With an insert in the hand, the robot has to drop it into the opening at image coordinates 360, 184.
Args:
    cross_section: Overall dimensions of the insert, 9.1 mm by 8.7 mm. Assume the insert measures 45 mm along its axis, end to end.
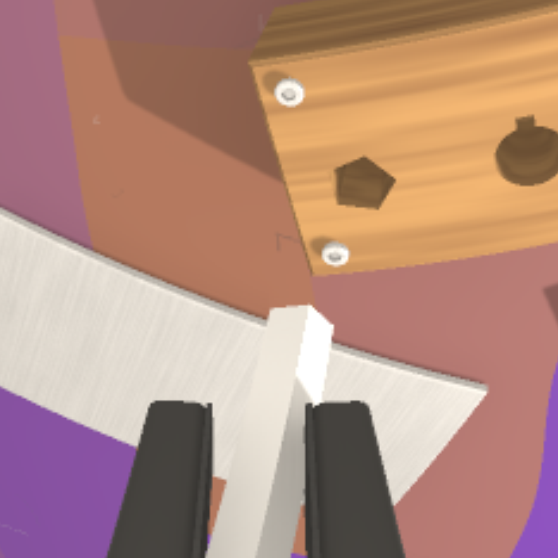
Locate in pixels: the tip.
(298, 323)
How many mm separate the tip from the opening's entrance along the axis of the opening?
24 mm
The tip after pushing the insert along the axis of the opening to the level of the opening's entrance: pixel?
(324, 226)
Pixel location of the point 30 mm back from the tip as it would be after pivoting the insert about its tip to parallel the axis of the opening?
(251, 484)
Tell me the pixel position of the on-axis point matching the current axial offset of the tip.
(340, 281)
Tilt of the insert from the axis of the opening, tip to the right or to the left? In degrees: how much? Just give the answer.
left, 3°
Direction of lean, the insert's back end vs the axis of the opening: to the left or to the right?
right
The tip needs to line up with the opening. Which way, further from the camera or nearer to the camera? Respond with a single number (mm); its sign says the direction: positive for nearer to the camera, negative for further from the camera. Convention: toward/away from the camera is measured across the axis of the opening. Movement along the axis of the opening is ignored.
+10
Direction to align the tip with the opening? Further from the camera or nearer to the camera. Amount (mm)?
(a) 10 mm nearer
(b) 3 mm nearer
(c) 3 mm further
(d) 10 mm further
a
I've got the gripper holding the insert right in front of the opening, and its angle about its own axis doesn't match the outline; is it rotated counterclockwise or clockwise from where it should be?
It's rotated 14° clockwise from where it should be.
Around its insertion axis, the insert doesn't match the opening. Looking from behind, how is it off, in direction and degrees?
Clockwise by 14°
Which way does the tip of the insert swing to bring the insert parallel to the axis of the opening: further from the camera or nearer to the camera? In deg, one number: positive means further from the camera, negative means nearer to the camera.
+7
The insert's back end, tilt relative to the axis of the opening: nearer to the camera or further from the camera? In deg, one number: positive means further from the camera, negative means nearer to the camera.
+7
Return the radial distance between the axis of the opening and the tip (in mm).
11 mm
